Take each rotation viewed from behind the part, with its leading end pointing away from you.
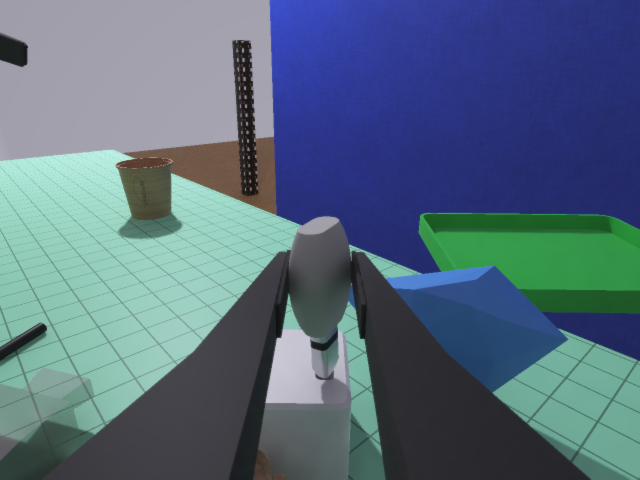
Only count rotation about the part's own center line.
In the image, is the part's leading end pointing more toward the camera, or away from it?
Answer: Away
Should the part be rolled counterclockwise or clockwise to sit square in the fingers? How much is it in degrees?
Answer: Counterclockwise, 29°
